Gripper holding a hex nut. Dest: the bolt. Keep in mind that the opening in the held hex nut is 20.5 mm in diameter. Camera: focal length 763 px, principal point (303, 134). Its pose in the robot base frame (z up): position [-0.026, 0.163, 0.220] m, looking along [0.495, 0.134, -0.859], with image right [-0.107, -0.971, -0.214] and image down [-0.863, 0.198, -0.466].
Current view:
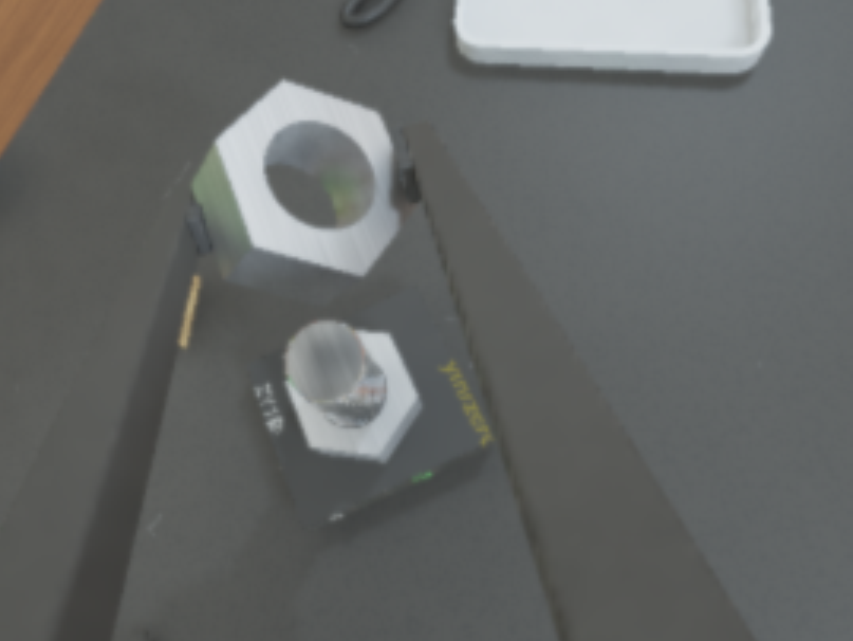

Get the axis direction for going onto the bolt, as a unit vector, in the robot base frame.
[0.00, 0.00, -1.00]
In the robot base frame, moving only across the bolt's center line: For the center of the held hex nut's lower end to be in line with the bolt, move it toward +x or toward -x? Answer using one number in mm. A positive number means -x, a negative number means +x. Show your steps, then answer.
Move to the right ≈ -2.9 mm, along [-0.11, -0.99, 0.00]
Move toward the bottom of the picture ≈ 15.9 mm, along [-0.99, 0.11, 0.00]
x: -2.9 × -0.11 + 15.9 × -0.99 = -15.4 mm
Final answer: 15.4
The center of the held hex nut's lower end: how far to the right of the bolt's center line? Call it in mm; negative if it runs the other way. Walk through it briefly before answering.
Bottom at (286, 213), bolt at (324, 360)
Gap along the axis ≈ 51.3 mm
Pushed straight on, it lands at (335, 292)
Its miss has a component of 12.0 px to the right
Scale that way ≈ 4.12 px/mm
Offset = 12.0 / 4.12 = 2.9 mm
Final answer: 2.9
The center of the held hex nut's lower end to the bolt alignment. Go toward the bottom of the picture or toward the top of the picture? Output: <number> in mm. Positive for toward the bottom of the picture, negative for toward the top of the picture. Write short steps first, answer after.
Bottom at (286, 213), bolt at (324, 360)
Gap along the axis ≈ 51.3 mm
Pushed straight on, it lands at (335, 292)
Its miss has a component of 66.7 px toward the top of the picture
Scale that way ≈ 4.18 px/mm
Offset = 66.7 / 4.18 = 16.0 mm
Final answer: 16.0
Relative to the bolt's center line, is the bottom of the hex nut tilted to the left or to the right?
Left
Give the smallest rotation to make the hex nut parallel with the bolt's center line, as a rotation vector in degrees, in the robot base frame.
[-33, 2, 0]
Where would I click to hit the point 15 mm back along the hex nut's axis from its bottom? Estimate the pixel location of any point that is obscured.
(316, 178)
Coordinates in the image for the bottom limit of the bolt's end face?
(325, 400)
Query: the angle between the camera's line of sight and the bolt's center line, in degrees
16 deg
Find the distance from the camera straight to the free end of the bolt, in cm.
18.7 cm
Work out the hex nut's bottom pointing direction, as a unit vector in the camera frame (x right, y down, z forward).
[-0.36, 0.48, 0.80]
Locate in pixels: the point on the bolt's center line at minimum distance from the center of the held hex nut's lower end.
(269, 298)
